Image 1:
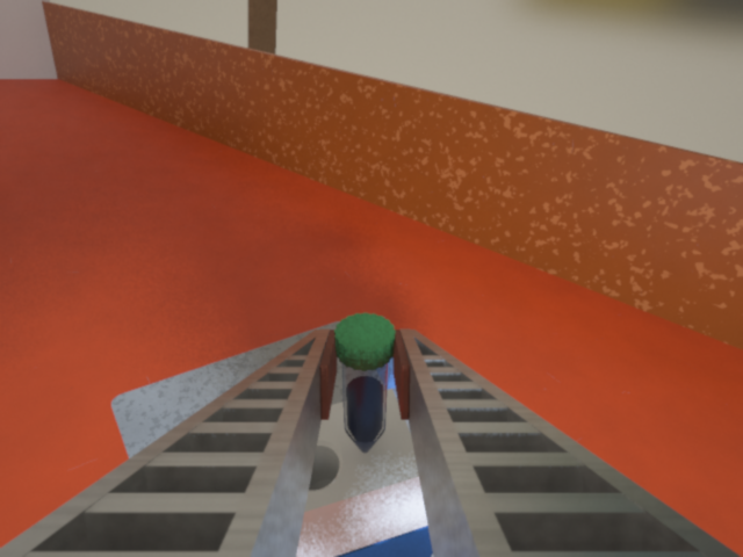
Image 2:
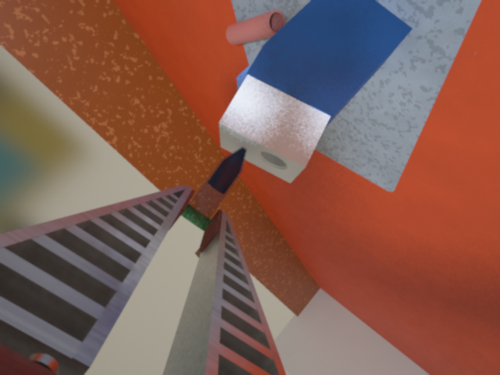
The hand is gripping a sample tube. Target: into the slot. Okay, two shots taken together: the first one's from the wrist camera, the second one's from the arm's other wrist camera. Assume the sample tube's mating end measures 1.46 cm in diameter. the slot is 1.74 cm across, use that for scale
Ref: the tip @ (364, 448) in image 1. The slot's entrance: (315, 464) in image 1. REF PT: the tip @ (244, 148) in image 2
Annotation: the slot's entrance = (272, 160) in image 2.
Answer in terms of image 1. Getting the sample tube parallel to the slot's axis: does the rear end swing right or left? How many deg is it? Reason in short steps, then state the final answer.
Tip at (364, 448)
50 mm back along its center line: (364, 343)
If it were straight, that would be at (347, 349)
The difference has a component of 18.2 px right
At about 3.29 px/mm, that's 18.2 / 3.29 = 5.5 mm
Its rear end leans asin(5.5 / 50) = 6° that way, so its tip points left
Answer: left, 6°
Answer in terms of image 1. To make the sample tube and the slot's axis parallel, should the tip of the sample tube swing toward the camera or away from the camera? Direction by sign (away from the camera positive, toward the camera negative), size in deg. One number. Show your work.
If it were straight, the sample tube would be seen about 34° from end-on
It's seen about 36° from end-on
Its rear end leans 36 - 34 = 2° away from the camera, so its tip points toward the camera
Answer: 2
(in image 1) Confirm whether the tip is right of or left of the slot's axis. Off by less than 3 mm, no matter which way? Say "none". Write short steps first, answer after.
Tip at (364, 448), slot at (315, 464)
Gap along the axis ≈ 1.2 mm
Pushed straight in, it lands at (365, 450)
Its miss has a component of 52.0 px right
Scale that way ≈ 2.78 px/mm
Offset = 52.0 / 2.78 = 18.7 mm
Answer: right
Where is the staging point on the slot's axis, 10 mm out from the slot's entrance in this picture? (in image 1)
(310, 448)
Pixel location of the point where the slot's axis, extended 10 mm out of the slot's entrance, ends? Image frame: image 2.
(265, 174)
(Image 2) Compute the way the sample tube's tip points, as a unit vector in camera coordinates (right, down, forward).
[0.56, -0.80, 0.20]
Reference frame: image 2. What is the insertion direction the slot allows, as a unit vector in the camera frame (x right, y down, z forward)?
[0.47, -0.86, 0.22]
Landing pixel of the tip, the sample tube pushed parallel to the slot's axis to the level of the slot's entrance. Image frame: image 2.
(245, 146)
